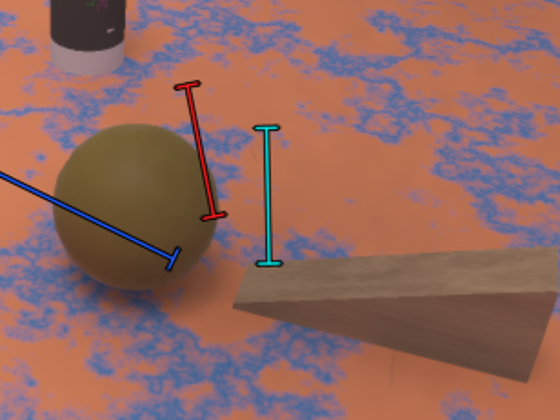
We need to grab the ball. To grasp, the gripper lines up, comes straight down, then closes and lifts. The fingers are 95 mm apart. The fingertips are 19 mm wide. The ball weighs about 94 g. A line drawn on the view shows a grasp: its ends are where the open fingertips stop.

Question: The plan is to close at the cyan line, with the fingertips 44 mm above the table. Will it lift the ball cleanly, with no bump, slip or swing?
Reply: No.
